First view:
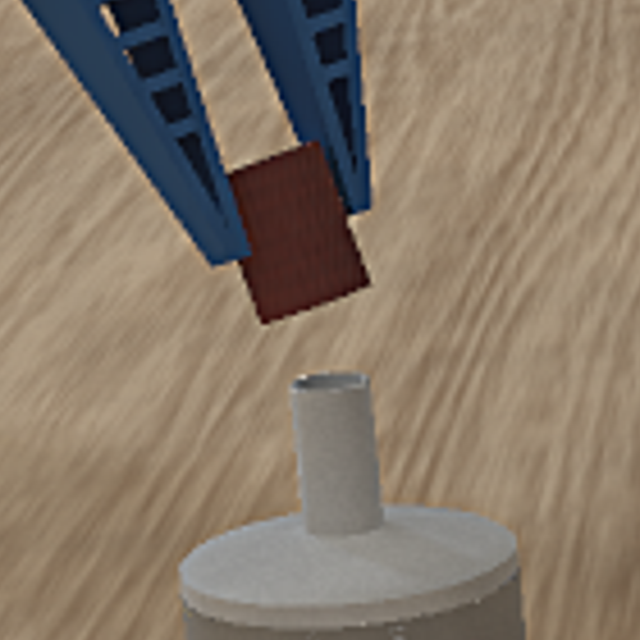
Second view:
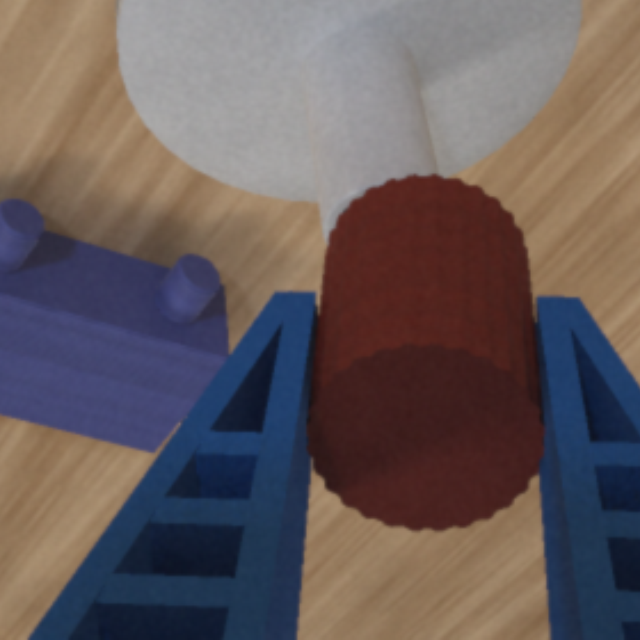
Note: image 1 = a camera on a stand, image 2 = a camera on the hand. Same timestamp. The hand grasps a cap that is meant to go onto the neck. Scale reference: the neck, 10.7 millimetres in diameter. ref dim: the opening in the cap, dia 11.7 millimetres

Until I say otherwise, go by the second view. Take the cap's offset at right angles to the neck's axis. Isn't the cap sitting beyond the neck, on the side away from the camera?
No

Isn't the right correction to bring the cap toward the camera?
No

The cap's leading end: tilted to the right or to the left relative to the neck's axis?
right

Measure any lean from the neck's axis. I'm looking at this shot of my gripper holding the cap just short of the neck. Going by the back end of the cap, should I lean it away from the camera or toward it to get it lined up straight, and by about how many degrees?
Away from the camera, 16°
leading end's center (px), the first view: (316, 304)
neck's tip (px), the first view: (329, 381)
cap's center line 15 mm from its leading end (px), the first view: (277, 199)
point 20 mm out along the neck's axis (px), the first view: (315, 234)
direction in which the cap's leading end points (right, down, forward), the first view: [0.35, 0.94, 0.01]
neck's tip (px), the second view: (386, 227)
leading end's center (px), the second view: (426, 260)
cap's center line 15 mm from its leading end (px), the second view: (425, 385)
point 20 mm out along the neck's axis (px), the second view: (422, 426)
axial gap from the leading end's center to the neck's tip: 9.2 mm
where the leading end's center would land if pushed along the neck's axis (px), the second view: (408, 175)
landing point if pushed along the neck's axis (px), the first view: (322, 371)

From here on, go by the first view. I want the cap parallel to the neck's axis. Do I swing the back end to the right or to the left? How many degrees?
right, 15°
